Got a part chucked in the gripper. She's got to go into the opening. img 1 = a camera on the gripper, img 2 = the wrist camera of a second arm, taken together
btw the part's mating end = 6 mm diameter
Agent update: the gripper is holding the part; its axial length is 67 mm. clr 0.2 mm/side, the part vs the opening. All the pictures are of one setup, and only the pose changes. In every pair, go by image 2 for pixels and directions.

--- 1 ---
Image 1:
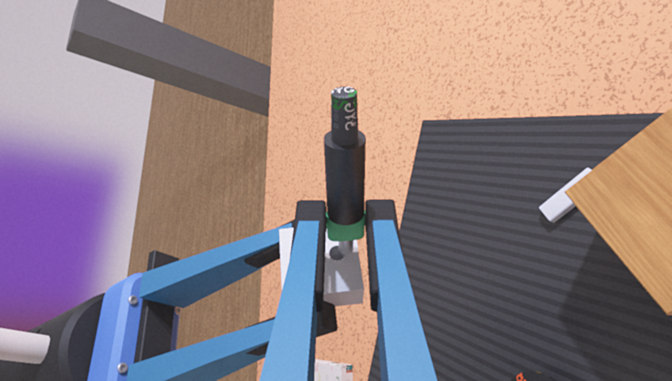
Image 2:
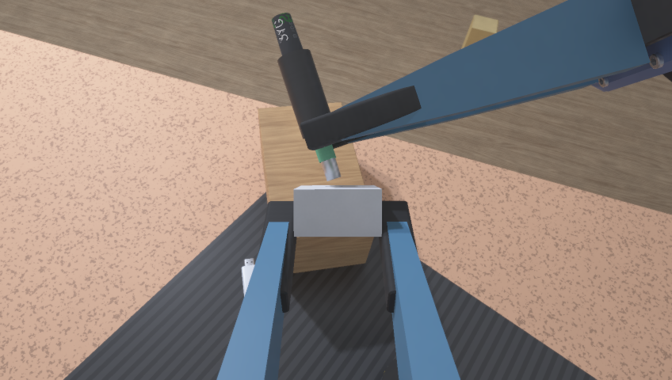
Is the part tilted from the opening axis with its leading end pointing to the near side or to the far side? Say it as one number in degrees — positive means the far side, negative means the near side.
-2
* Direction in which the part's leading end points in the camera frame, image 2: [0.31, 0.95, 0.01]

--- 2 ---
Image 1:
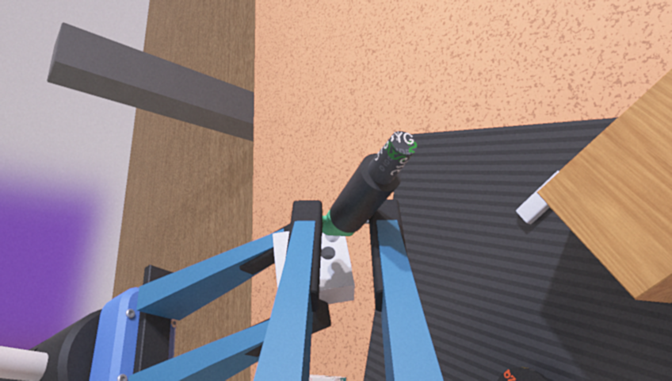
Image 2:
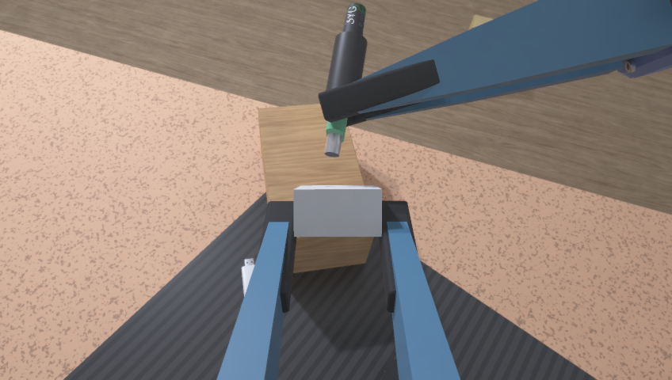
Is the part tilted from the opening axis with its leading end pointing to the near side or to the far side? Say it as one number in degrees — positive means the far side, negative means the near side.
-17
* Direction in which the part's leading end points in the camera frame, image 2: [-0.16, 0.95, -0.25]

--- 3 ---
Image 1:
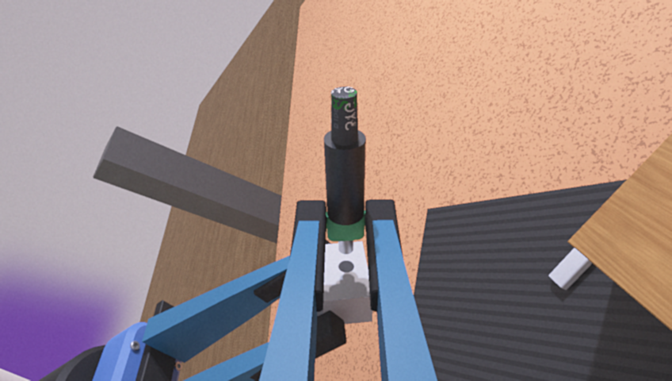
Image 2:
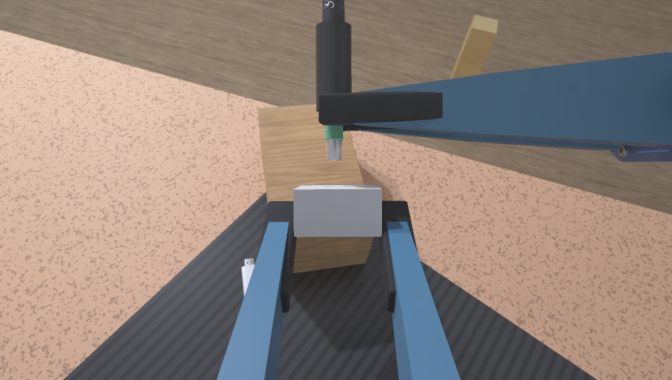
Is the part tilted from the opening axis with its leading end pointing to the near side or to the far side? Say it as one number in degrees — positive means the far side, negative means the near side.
0
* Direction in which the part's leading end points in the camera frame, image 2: [0.00, 1.00, 0.04]

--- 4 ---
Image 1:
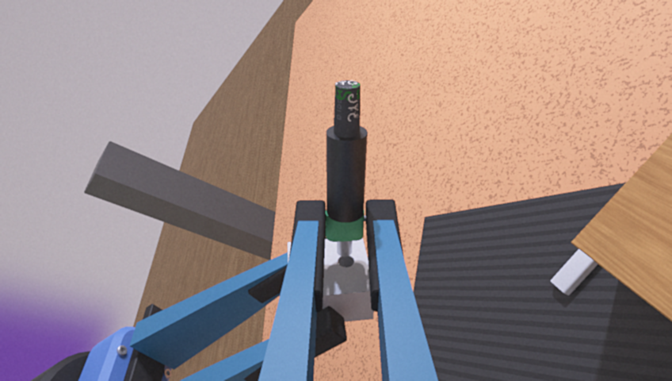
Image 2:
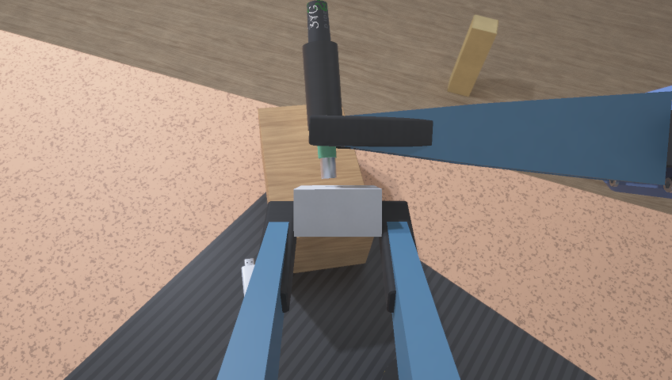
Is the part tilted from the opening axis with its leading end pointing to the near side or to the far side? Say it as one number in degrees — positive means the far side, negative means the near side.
-1
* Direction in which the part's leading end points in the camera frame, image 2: [0.07, 1.00, 0.02]

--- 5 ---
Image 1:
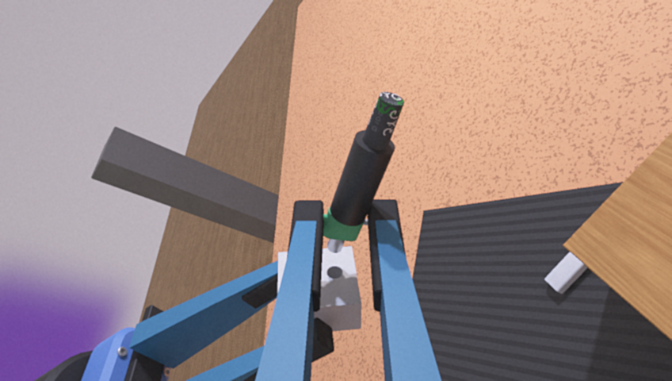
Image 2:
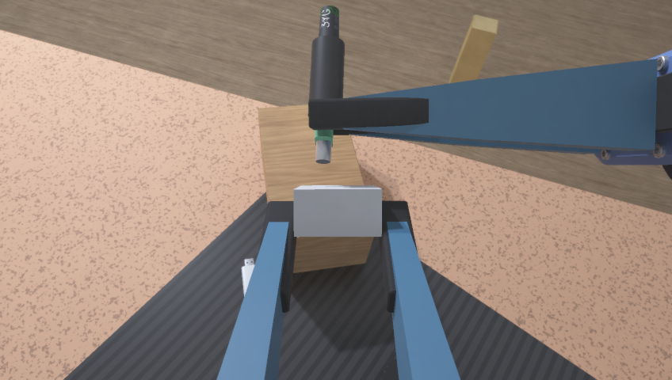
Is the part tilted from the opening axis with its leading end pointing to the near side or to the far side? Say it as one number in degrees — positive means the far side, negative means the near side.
-16
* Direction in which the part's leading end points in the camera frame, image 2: [-0.04, 0.97, -0.24]
